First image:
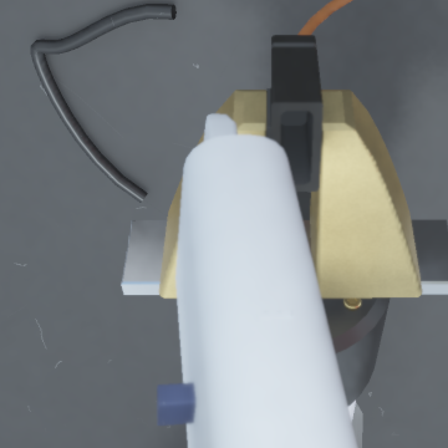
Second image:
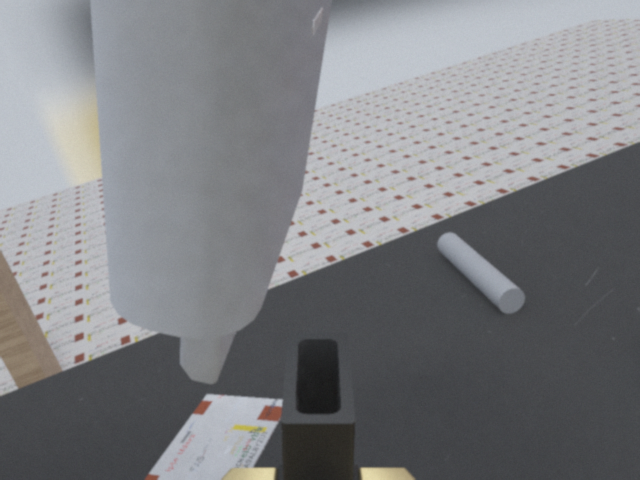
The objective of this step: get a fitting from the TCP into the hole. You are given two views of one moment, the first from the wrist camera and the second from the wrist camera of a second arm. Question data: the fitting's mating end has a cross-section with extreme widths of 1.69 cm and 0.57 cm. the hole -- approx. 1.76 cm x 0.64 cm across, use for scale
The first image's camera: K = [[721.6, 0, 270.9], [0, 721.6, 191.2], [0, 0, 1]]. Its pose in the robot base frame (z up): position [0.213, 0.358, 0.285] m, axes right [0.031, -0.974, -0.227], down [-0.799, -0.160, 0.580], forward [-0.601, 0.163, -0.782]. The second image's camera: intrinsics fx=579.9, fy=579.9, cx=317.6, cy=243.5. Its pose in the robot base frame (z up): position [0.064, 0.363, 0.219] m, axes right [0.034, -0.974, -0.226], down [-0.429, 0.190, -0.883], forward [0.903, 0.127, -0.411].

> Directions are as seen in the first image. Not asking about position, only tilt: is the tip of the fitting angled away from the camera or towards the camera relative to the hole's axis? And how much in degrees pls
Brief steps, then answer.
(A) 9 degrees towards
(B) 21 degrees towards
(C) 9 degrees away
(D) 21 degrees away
Tip at (215, 138)
50 mm back along its center line: (247, 362)
If it were straight, that would be at (192, 332)
The difference has a component of 34.5 px away from the camera
At about 4.66 px/mm, that's 34.5 / 4.66 = 7.4 mm
Its back end leans asin(7.4 / 50) = 9° that way, so its tip points towards the camera
Answer: A
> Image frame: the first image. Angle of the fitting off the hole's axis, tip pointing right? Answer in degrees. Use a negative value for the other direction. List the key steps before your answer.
Tip at (215, 138)
50 mm back along its center line: (247, 362)
If it were straight, that would be at (192, 332)
The difference has a component of 54.5 px right
At about 6.98 px/mm, that's 54.5 / 6.98 = 7.8 mm
Its back end leans asin(7.8 / 50) = 9° that way, so its tip points left
Answer: -9
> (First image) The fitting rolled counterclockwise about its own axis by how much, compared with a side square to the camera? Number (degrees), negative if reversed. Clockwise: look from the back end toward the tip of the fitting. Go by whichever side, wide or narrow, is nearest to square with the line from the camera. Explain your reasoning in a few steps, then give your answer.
Across its tip, its midline runs from (204, 138) to (225, 138)
Square to the camera, that would run from (204, 139) to (225, 136)
So it's rolled about 11° clockwise
Answer: -11
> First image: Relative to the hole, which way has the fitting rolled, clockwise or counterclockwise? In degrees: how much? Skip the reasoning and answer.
8 degrees clockwise
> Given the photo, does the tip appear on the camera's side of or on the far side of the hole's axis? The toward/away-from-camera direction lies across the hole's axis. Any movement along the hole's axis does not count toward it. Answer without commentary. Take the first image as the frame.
Camera's side
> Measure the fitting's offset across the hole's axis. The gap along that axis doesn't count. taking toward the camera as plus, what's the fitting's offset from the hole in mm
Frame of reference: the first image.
+2.7 mm
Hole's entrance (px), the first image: (296, 149)
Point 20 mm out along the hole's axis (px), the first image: (299, 211)
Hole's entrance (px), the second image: (318, 373)
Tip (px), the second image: (213, 352)
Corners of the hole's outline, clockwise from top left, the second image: (298, 338), (337, 338), (341, 414), (294, 414)
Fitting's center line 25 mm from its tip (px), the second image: (223, 214)
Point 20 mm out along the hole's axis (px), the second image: (318, 252)
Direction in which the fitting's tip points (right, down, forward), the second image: [-0.15, 0.82, 0.56]
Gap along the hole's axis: 1.2 mm
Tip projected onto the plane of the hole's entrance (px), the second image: (214, 359)
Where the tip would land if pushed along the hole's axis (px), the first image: (215, 134)
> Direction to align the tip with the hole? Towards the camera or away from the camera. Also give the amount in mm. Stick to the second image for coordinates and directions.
5.1 mm towards
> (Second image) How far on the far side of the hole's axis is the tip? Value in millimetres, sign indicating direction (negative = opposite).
+5.1
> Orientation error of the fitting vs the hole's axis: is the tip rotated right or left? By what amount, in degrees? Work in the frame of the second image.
8 degrees left
